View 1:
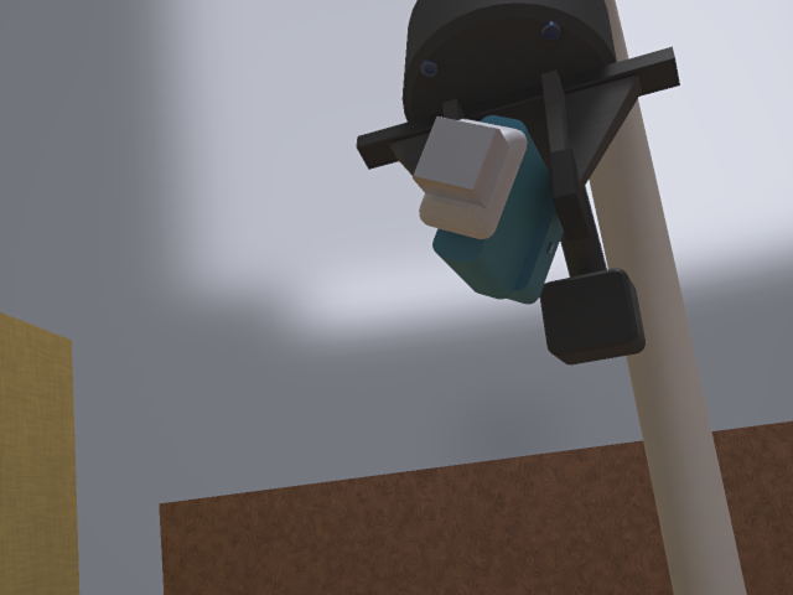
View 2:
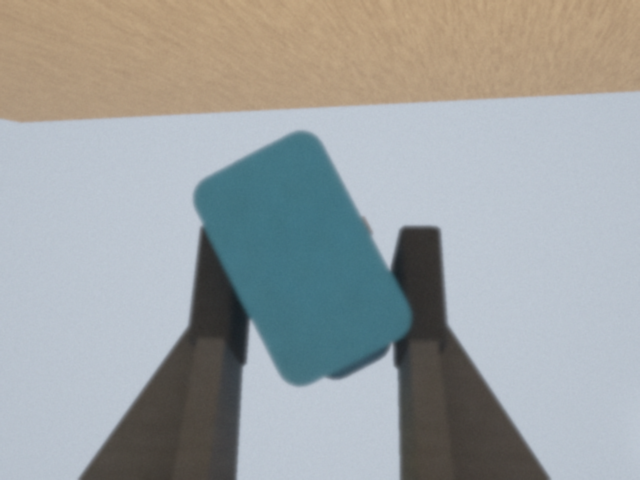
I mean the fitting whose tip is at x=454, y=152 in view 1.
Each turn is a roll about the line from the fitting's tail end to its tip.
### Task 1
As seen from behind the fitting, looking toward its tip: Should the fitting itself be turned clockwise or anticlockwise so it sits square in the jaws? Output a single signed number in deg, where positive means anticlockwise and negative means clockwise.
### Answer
-28.1
